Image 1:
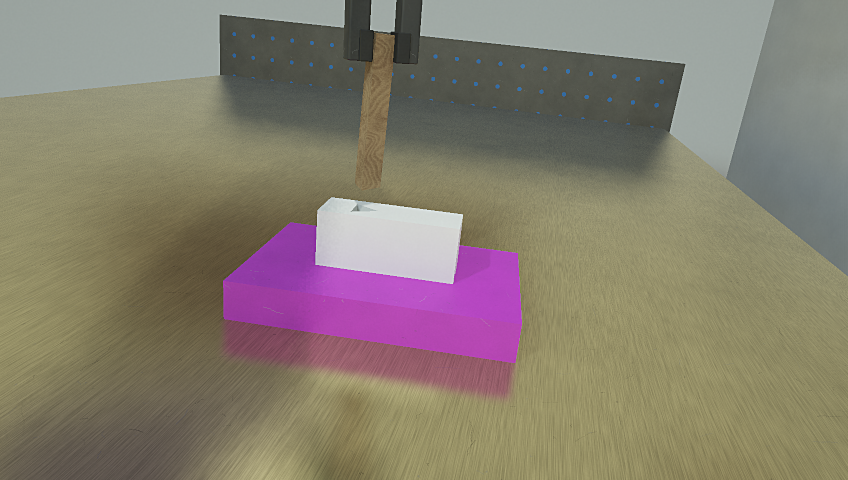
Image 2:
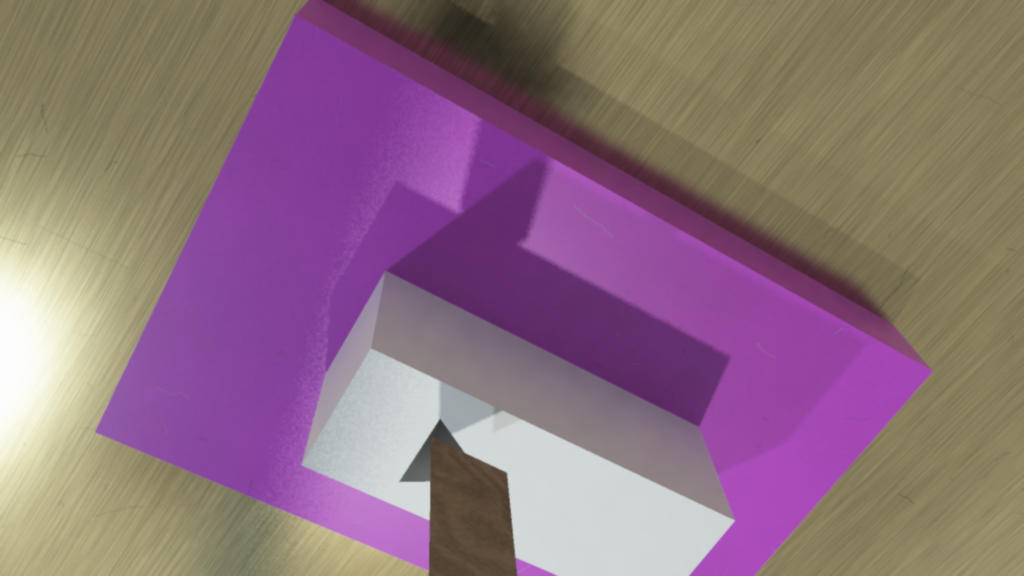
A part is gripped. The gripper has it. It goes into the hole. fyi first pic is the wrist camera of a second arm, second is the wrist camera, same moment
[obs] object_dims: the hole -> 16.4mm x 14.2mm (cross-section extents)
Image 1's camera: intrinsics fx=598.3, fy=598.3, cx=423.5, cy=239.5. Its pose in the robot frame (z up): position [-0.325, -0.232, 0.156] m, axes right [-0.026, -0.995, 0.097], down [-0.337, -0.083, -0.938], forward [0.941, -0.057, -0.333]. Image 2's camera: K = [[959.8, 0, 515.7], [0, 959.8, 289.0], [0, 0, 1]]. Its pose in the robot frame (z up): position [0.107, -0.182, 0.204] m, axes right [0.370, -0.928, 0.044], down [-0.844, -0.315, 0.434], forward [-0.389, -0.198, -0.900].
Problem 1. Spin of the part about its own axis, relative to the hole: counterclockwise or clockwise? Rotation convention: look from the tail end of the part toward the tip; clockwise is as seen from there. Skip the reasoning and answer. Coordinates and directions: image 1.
counterclockwise
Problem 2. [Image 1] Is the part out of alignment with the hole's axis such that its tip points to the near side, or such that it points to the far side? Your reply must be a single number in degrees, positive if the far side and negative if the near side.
0
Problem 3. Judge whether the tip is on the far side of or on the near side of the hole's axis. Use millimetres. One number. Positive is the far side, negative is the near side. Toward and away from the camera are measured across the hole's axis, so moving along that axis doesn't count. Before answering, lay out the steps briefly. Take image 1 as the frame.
Image 1: tip at (365, 186), hole at (362, 208)
Image 2: tip at (456, 473), hole at (441, 460)
Let g be the gap along the axis, d the offset away from image 1's camera, and s the offset to the right in image 1
s ≈ 1.2 mm
In image 1 it looks 12.8 mm out along the axis: 0.96 g + 0.29 d = 12.8
In image 2 it looks 2.0 mm out along the axis: 0.59 g - 0.78 d + 0.21 s = 2.0
Solving: g = 11.4 mm, d = 6.4 mm
So: 6.4
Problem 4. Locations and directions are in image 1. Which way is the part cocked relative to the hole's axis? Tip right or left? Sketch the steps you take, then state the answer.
Tip at (365, 186)
50 mm back along its center line: (374, 99)
If it were straight, that would be at (371, 99)
The difference has a component of 2.6 px right
At about 1.83 px/mm, that's 2.6 / 1.83 = 1.4 mm
Its tail end leans asin(1.4 / 50) = 2° that way, so its tip points left
So: left
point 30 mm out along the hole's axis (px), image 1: (365, 157)
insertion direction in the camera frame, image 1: [-0.10, 0.94, 0.33]
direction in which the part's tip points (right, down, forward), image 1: [-0.13, 0.93, 0.34]
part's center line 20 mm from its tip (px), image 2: (458, 552)
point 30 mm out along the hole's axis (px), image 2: (436, 572)
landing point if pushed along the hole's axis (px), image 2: (457, 435)
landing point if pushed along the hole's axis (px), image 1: (364, 205)
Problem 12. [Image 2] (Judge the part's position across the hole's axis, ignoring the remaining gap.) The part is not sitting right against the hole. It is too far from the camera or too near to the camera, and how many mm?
Too near to the camera, by 5.7 mm.
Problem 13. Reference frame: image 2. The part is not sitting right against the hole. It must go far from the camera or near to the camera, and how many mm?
Far from the camera, by 5.7 mm.
